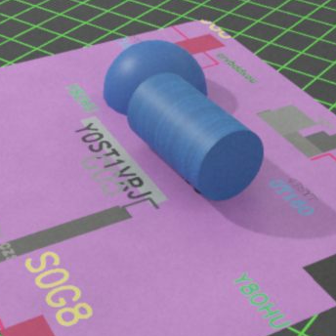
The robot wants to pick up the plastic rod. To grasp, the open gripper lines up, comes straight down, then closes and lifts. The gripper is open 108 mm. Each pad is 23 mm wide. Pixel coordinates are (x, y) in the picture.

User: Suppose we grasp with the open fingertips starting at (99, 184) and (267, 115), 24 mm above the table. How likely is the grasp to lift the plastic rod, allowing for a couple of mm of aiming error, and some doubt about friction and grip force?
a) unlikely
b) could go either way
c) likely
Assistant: b
